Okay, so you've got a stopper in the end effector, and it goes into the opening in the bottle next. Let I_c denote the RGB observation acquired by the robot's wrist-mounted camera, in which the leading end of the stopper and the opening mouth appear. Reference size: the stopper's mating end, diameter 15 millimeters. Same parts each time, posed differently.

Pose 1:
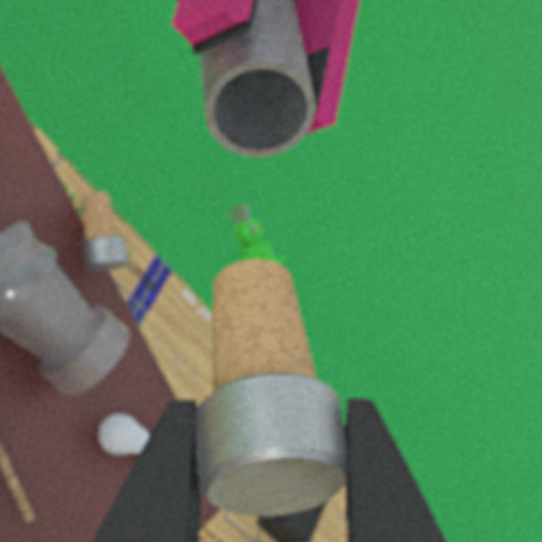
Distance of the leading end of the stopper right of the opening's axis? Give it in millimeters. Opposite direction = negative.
-5.1

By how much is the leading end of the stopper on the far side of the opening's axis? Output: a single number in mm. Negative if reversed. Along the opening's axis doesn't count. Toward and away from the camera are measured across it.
10.3

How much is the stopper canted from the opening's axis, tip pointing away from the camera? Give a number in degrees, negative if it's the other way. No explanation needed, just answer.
-7

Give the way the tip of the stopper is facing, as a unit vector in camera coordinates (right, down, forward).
[-0.12, -0.88, 0.46]

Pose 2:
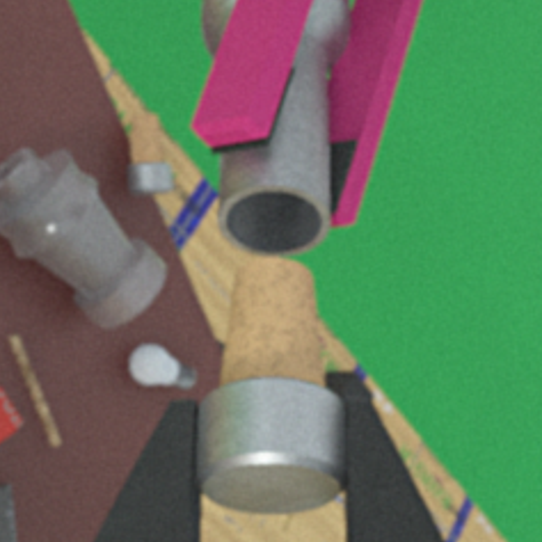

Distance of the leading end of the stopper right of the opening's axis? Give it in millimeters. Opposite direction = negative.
0.0

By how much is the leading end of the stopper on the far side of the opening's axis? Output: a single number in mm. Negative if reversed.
0.0

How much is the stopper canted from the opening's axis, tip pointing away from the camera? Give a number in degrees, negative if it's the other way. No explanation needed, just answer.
0

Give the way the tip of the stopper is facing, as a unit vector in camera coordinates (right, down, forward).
[-0.01, -0.90, 0.43]

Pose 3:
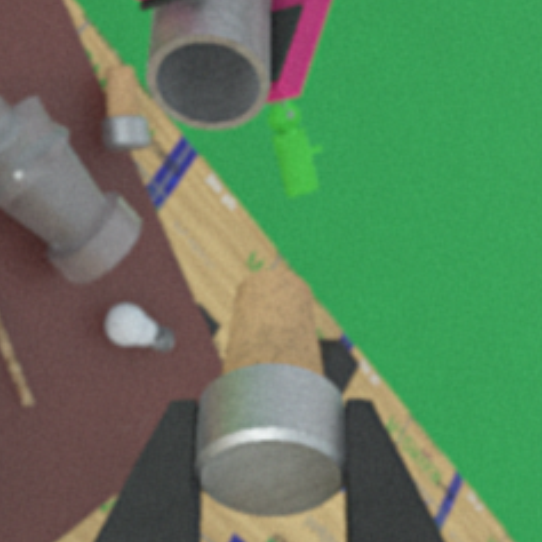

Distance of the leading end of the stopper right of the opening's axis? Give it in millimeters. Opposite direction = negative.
10.9

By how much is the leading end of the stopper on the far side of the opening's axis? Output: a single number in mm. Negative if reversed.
20.9

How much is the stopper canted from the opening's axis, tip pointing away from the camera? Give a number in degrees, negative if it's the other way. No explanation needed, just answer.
11

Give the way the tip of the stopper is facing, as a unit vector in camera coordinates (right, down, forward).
[-0.01, -0.80, 0.60]

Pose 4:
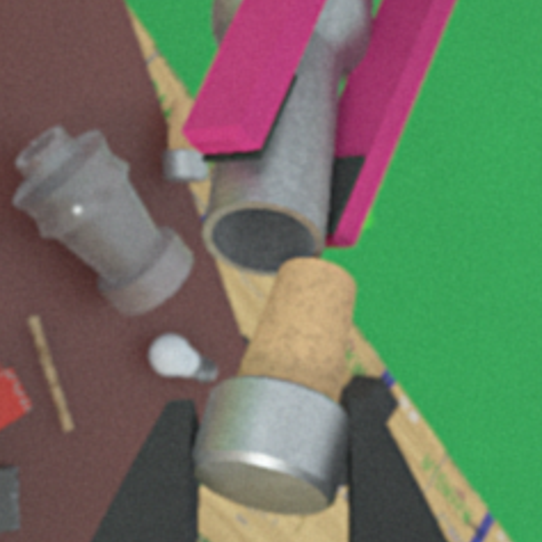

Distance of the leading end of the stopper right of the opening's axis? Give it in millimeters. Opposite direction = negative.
8.7

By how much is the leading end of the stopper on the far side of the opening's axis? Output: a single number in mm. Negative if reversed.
6.1

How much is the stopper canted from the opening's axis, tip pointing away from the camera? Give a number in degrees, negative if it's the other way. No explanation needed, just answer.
-2

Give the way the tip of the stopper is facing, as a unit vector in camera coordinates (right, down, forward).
[0.23, -0.89, 0.39]

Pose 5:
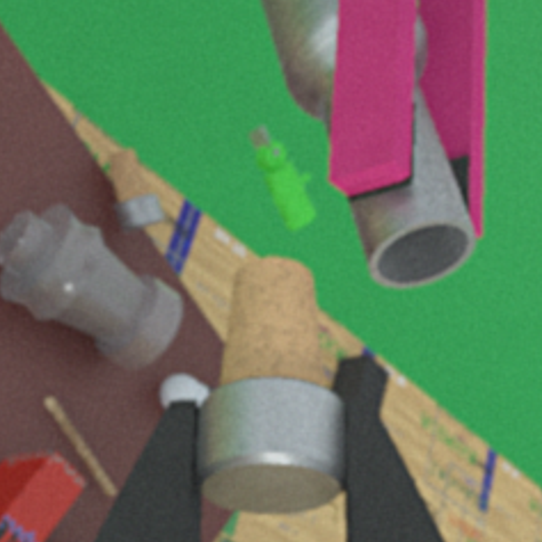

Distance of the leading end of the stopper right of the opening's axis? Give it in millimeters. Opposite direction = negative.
-23.8

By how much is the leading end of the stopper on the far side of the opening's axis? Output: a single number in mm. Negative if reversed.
-10.6

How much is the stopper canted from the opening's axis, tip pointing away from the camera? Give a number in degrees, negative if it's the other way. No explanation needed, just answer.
4

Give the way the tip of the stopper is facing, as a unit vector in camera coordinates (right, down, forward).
[-0.01, -0.90, 0.43]

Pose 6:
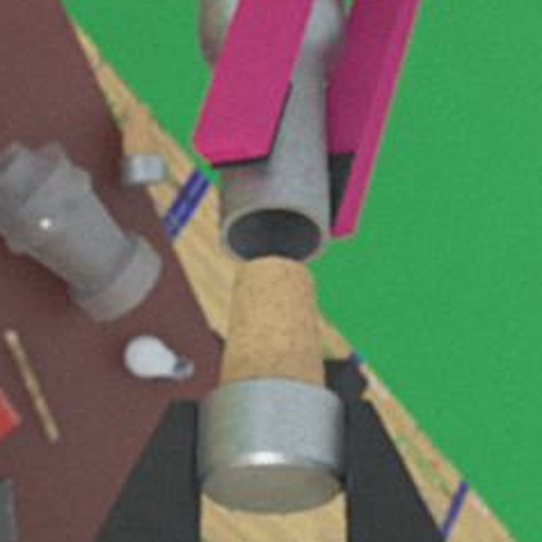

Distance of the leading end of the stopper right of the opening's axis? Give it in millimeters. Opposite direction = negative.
-0.2

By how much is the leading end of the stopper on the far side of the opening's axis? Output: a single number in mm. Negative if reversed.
-2.2

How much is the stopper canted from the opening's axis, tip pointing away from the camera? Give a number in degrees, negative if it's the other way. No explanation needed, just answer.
1

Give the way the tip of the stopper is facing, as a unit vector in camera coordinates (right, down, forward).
[-0.01, -0.90, 0.43]

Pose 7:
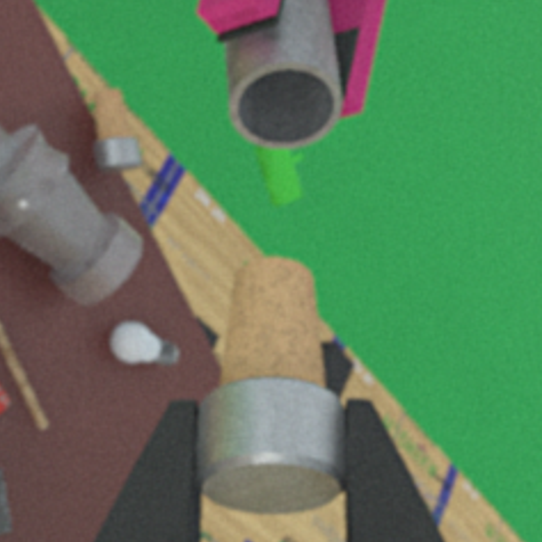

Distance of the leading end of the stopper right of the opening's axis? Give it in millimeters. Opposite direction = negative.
-4.7

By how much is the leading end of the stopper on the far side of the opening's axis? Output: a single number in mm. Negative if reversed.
8.4

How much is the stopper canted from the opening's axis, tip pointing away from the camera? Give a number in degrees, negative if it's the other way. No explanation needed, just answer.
0

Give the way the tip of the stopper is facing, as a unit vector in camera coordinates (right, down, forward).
[-0.01, -0.90, 0.43]

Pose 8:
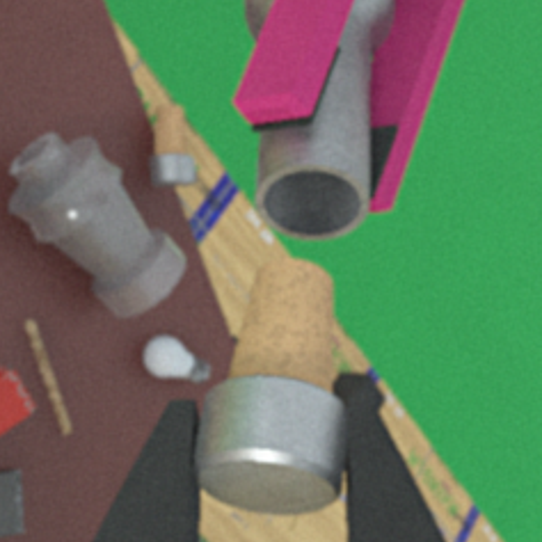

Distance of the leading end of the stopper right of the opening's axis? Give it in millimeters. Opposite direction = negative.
-2.4

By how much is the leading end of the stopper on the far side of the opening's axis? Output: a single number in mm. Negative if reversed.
3.3

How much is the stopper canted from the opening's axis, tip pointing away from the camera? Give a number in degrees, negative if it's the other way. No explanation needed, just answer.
0

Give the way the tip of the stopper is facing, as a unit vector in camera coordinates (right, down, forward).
[0.10, -0.89, 0.44]
